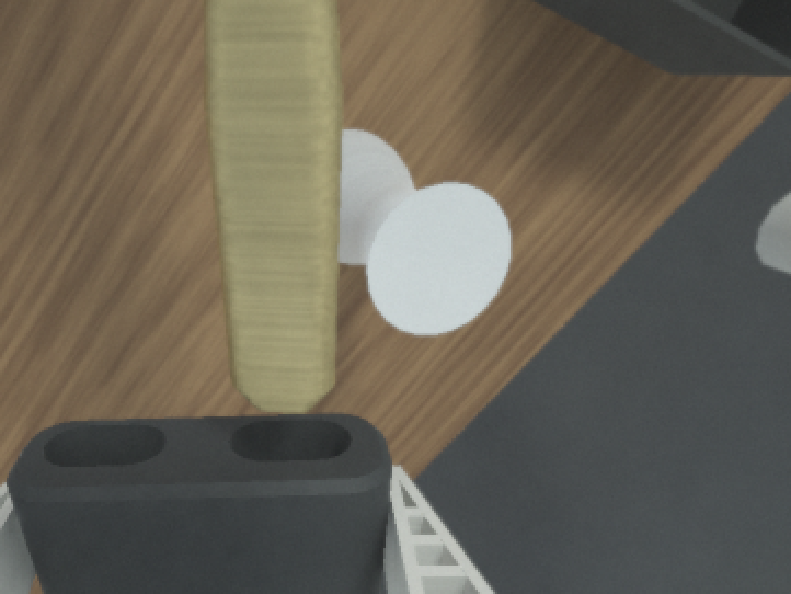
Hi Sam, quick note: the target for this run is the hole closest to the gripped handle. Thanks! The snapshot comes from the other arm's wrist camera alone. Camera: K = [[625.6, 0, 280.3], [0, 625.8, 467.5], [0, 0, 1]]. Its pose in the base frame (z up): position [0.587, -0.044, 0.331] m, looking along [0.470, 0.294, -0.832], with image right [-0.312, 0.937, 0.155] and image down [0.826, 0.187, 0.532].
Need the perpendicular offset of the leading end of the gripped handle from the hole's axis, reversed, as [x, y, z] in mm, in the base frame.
[-1.1, 2.1, -8.6]
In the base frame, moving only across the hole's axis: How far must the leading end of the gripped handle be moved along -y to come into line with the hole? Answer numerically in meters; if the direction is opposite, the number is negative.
-0.0021
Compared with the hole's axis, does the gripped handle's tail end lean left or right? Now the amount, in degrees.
Left, 0.4°
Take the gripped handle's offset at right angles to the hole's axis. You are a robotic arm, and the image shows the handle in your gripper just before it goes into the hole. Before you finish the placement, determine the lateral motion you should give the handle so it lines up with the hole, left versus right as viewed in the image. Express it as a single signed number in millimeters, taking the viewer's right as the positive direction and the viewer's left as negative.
+1.0 mm
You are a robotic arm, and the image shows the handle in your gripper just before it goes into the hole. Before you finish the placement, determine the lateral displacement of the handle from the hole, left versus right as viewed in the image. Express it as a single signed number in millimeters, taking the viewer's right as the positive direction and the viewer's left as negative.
-1.0 mm
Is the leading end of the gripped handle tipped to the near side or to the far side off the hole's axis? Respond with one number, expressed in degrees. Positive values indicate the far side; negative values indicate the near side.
5.9
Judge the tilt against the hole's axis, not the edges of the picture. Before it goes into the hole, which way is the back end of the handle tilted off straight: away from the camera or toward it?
The back end is tilted 5.9° toward the camera.
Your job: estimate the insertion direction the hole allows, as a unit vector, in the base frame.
[0.94, 0.34, -0.04]
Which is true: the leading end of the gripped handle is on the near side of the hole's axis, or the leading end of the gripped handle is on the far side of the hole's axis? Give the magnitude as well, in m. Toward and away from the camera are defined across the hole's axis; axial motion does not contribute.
Near side, 0.0089 m
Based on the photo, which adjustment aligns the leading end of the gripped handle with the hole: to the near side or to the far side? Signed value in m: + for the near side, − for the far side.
-0.0089
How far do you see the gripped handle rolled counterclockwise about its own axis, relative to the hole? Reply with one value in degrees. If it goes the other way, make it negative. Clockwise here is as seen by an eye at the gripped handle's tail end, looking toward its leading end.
-9.9
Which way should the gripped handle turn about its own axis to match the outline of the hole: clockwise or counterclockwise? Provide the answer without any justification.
Counterclockwise
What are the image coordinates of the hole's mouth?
(290, 439)
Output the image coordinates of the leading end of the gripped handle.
(283, 403)
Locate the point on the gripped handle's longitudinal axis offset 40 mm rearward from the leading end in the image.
(272, 84)
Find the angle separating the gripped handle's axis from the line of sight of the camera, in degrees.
55.1°
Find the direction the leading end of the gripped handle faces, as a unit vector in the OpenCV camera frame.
[0.03, 0.76, 0.65]
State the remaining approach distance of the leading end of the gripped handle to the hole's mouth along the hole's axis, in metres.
0.0117 m
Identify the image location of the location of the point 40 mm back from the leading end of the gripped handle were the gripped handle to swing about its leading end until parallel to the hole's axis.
(275, 79)
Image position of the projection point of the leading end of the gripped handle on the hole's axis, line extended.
(289, 376)
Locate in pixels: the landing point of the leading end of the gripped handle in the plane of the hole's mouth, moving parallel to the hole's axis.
(284, 469)
